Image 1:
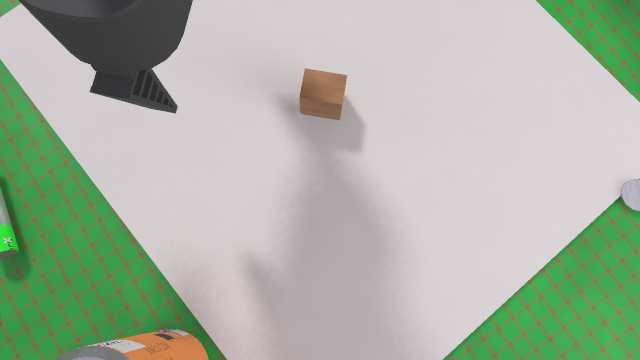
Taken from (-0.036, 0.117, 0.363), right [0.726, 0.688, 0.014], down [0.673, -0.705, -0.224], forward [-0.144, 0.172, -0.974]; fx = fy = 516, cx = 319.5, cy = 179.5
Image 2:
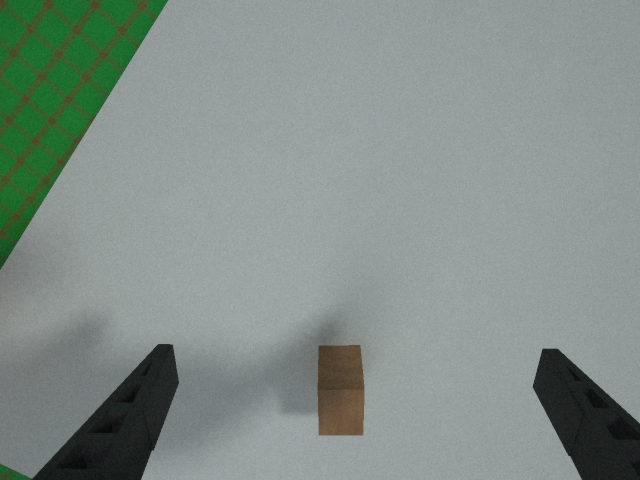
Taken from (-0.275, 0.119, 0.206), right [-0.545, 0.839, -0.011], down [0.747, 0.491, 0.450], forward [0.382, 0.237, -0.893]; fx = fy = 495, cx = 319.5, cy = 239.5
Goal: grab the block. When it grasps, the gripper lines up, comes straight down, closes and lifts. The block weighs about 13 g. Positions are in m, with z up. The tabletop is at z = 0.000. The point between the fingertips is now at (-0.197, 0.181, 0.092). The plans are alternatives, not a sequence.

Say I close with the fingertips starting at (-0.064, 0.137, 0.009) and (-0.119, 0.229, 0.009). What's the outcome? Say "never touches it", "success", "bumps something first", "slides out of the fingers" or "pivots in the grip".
bumps something first

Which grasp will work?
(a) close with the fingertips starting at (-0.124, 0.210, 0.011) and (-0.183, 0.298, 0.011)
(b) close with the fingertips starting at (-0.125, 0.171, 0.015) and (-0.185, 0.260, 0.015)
(a)

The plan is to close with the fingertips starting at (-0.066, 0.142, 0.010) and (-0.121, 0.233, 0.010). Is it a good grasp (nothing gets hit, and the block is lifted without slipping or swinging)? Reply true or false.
false
